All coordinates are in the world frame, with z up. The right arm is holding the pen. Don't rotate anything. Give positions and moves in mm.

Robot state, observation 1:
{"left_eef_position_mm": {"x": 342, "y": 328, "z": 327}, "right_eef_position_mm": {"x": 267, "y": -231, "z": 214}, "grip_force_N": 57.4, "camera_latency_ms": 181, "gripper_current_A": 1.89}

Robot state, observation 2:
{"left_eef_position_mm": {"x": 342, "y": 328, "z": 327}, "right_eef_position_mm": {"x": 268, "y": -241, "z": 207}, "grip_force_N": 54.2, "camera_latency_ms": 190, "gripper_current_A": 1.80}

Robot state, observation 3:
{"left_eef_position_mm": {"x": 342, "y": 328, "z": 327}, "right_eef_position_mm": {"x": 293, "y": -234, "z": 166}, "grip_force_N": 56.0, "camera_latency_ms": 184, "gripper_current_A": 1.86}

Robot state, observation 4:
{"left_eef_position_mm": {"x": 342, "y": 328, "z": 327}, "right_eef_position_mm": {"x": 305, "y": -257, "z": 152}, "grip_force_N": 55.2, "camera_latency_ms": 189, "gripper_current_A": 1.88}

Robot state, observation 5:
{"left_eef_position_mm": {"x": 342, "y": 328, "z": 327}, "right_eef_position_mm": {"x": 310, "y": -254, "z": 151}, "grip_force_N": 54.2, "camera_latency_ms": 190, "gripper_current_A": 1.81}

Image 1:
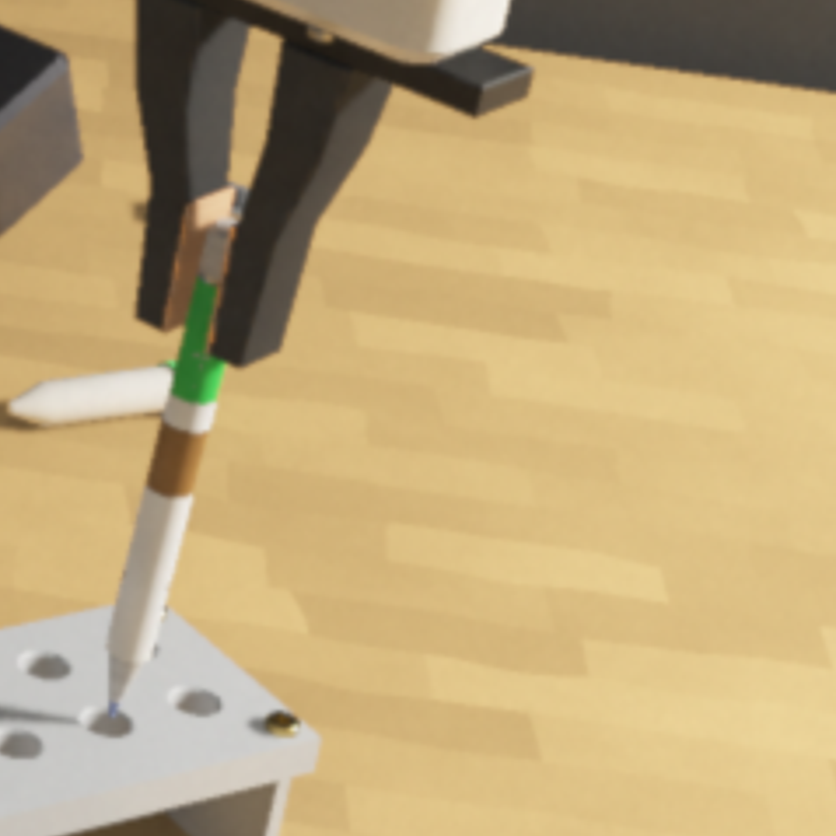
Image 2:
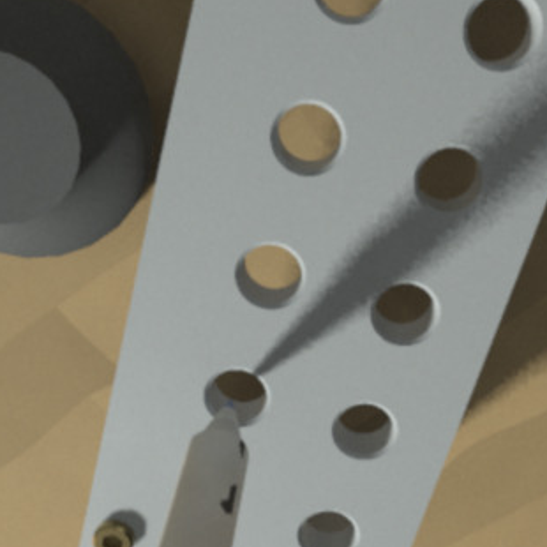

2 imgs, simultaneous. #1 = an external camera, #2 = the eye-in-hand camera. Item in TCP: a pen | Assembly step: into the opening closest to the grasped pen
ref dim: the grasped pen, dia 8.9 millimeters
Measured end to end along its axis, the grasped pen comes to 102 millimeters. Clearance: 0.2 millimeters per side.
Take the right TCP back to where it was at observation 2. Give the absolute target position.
{"x": 268, "y": -241, "z": 207}
